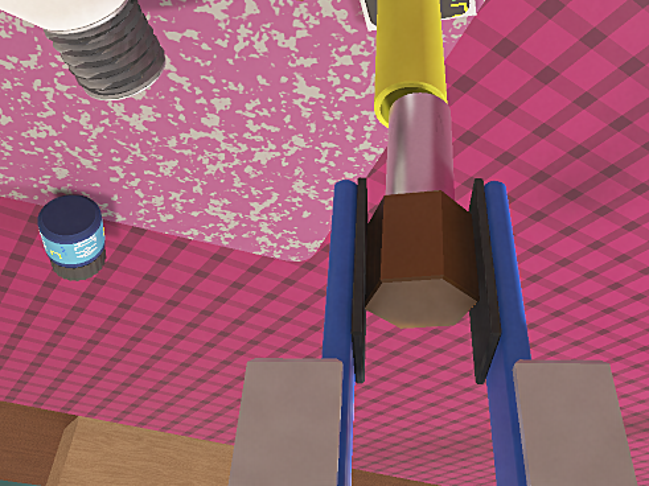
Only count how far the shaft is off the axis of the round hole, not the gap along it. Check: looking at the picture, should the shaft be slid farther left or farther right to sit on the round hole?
Farther left
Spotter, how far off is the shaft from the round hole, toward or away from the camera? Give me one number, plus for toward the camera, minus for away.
+2 mm
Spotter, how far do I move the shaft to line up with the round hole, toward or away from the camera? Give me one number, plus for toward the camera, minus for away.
-2 mm
